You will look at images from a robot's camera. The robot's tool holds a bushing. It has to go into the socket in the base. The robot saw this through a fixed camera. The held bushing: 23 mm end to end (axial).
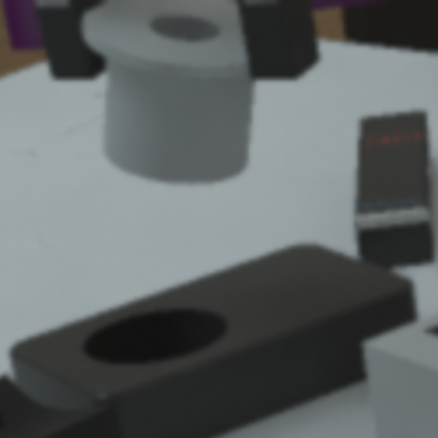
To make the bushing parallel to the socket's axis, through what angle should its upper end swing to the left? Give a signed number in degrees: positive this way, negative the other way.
13
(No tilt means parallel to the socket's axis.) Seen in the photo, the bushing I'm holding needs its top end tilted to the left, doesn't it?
Yes
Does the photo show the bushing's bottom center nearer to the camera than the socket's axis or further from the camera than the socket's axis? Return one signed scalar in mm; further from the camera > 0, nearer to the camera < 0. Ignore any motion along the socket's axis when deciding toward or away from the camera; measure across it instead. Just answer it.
5.4
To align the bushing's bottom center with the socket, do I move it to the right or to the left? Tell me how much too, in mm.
9.4 mm left
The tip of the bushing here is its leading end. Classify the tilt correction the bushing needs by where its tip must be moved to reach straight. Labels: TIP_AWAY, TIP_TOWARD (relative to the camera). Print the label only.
TIP_TOWARD
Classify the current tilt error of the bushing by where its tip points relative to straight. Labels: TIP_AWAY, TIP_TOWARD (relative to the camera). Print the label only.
TIP_AWAY
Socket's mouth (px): (155, 336)
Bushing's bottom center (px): (175, 154)
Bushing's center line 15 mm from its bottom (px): (181, 73)
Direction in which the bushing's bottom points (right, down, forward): [-0.11, 0.79, 0.60]
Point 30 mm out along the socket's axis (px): (126, 176)
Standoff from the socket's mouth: 30.7 mm
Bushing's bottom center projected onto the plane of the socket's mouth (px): (203, 317)
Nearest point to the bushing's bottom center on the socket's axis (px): (125, 172)
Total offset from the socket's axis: 10.8 mm
